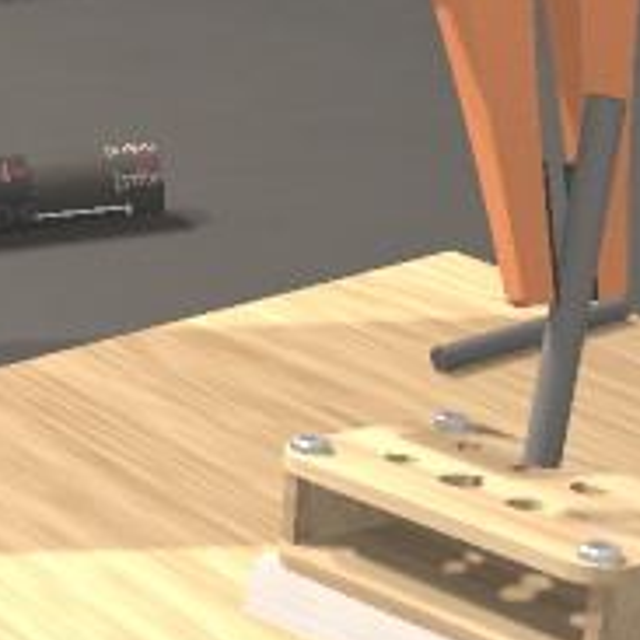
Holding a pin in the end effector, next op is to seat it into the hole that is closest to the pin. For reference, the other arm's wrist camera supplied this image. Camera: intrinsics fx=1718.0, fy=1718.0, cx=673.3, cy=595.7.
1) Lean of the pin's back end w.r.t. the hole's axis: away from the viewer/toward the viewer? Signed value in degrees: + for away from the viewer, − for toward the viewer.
+1
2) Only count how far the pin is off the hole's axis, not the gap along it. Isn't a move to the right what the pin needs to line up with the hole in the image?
No
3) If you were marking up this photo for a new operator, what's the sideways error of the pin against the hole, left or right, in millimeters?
Right, 1.7 mm
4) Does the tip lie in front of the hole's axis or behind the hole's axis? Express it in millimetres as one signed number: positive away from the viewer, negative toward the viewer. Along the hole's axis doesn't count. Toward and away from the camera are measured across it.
-2.0
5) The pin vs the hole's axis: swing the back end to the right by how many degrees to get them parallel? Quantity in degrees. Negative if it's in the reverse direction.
-3
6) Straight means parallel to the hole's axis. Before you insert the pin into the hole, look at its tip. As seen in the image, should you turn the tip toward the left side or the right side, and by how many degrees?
The right side, 3 degrees
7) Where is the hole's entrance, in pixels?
(526, 504)
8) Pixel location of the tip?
(541, 462)
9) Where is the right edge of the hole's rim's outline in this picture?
(547, 506)
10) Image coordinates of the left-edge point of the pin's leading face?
(522, 459)
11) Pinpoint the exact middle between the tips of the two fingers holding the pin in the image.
(568, 302)
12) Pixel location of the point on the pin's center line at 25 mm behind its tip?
(569, 310)
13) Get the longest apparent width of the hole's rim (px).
42
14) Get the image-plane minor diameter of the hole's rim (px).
12
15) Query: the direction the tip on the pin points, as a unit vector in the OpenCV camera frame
[-0.20, 0.93, 0.31]
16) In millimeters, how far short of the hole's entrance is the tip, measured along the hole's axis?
7.8 mm
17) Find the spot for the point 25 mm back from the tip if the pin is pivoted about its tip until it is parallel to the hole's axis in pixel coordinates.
(559, 309)
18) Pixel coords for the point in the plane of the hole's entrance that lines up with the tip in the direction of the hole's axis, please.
(536, 508)
